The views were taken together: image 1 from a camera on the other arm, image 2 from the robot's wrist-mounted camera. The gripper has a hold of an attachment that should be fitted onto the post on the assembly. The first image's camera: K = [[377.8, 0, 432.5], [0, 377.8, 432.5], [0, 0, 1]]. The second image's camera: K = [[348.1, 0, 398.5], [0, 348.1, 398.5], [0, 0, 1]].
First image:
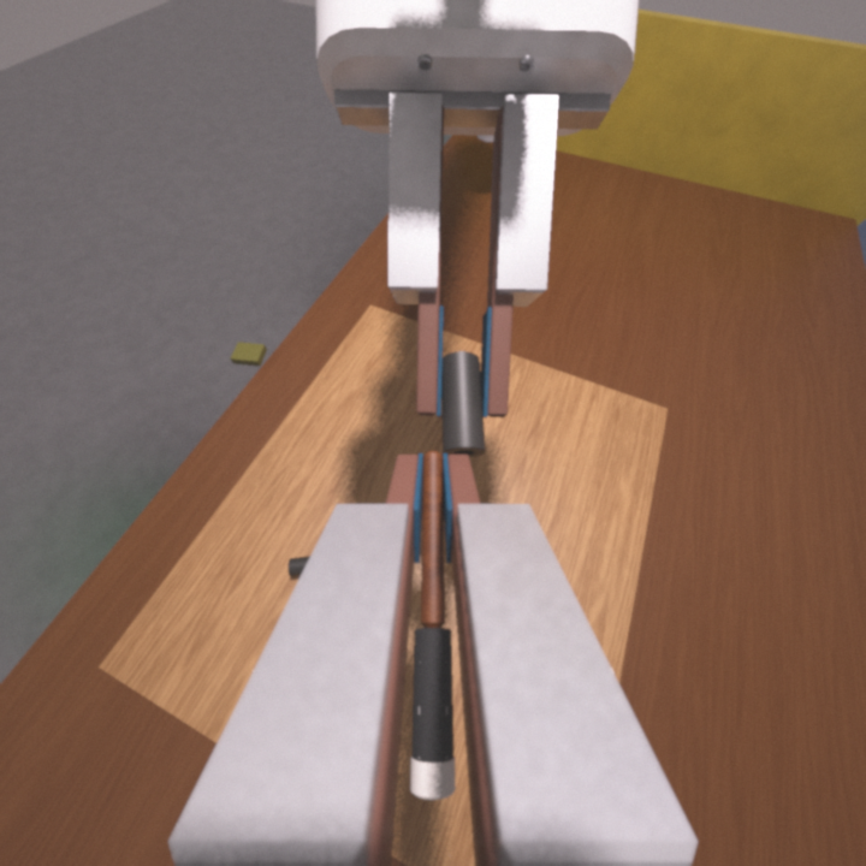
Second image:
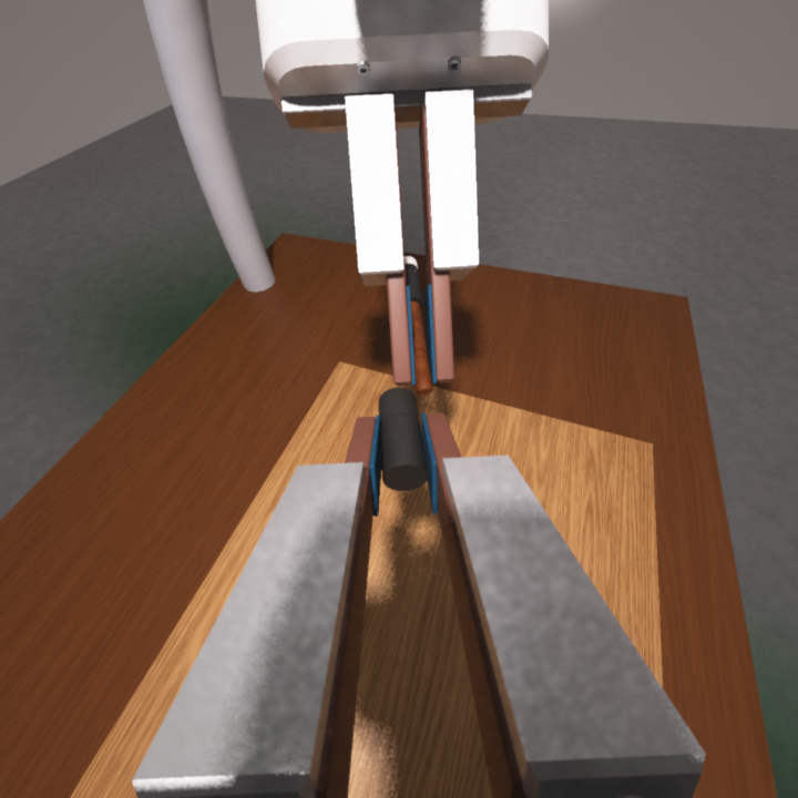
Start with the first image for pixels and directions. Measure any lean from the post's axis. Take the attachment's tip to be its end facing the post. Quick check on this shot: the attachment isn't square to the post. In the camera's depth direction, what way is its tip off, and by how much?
Away from the camera, 10°
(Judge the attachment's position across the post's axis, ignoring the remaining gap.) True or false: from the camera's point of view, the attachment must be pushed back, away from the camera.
False
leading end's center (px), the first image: (464, 453)
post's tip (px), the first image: (432, 453)
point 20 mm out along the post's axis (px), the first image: (432, 409)
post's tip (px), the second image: (424, 392)
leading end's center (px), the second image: (397, 401)
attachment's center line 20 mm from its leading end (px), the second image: (400, 434)
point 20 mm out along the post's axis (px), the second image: (429, 430)
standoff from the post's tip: 0.17 cm
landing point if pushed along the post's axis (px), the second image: (397, 398)
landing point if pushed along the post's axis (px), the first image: (464, 456)
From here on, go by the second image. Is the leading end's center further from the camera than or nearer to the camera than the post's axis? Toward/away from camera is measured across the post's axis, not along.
further
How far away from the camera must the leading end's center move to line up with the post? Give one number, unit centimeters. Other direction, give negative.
-0.25
